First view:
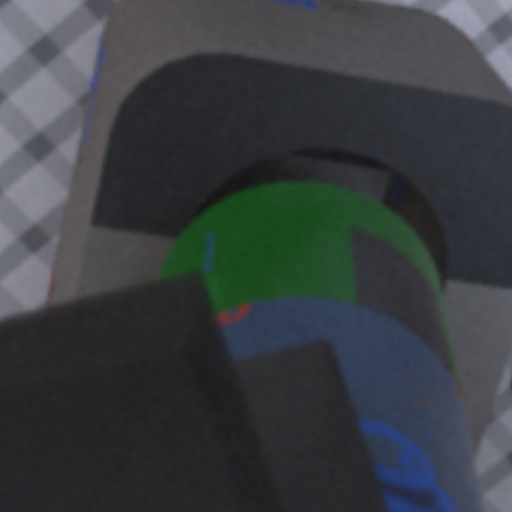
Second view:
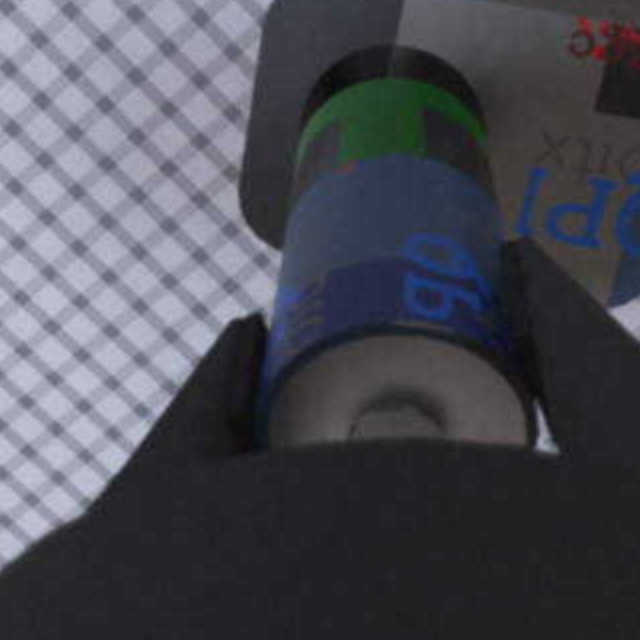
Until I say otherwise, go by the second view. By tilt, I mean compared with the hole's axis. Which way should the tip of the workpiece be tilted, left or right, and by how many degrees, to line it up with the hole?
Right, 3 degrees
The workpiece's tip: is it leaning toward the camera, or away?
toward
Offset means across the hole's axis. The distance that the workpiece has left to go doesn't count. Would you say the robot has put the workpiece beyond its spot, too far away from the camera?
Yes
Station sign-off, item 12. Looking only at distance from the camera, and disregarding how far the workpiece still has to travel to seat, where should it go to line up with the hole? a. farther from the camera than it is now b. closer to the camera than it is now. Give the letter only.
b
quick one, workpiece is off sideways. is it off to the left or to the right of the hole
to the right
